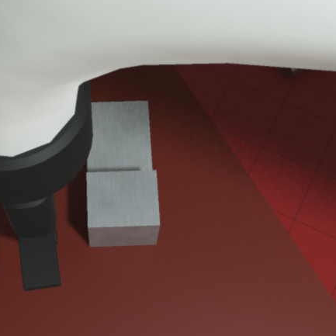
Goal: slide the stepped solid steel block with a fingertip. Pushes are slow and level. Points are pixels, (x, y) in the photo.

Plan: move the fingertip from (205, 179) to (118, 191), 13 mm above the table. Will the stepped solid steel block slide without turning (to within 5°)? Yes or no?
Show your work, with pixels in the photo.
In the photo, it goes mostly left.
The center of mass is at (121, 189).
The push's line passes through the center of mass.
Pushing left, through the center of mass, slides it with almost no turn.
Answer: Yes
